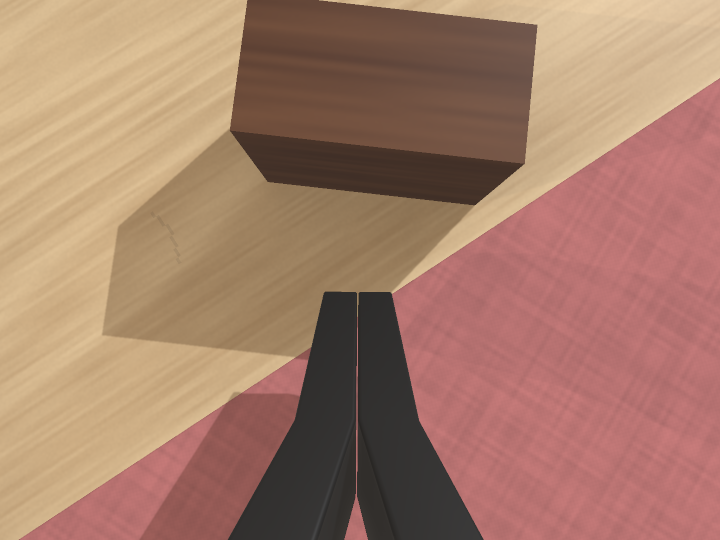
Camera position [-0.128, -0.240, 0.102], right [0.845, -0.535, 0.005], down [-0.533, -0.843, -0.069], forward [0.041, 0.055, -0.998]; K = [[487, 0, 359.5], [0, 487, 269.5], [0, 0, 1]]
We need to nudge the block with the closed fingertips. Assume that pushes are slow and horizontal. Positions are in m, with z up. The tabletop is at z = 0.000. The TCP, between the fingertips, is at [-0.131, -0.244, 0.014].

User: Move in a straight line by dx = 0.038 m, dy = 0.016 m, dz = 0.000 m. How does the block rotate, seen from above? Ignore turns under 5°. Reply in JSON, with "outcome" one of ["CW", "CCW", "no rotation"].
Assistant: {"outcome": "CCW"}
